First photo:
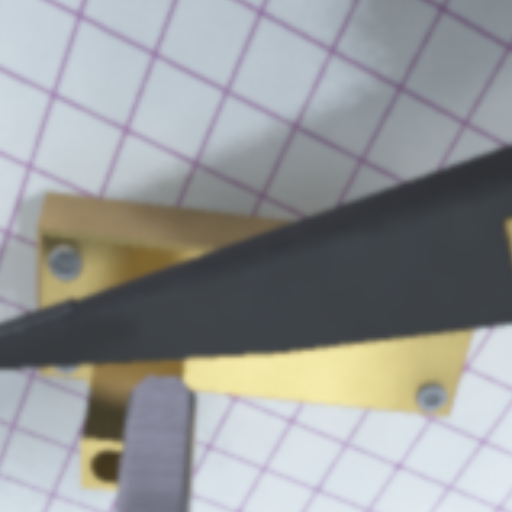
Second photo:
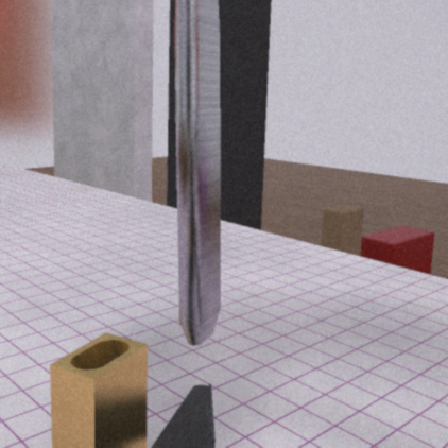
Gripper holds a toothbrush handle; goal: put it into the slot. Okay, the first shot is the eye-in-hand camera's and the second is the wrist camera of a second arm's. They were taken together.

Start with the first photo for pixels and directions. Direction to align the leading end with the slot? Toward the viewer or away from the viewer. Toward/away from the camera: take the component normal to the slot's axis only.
Away
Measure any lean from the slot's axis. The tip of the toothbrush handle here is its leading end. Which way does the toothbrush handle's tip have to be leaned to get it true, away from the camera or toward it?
Away
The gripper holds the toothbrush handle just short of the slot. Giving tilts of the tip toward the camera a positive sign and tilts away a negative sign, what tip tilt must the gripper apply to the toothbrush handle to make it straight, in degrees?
-3°
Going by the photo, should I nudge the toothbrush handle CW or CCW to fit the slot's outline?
Nudge it 3° CW.
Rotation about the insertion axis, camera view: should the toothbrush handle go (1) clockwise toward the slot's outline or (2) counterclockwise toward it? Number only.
1
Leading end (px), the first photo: (165, 383)
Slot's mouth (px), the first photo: (129, 468)
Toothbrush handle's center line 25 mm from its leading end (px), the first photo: (155, 487)
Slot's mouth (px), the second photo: (100, 354)
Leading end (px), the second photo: (200, 338)
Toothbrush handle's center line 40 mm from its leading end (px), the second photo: (198, 77)
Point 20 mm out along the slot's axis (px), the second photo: (100, 251)
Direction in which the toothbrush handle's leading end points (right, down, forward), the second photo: [0.02, 0.99, 0.15]
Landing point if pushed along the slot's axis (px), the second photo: (199, 402)
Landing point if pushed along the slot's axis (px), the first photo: (168, 345)
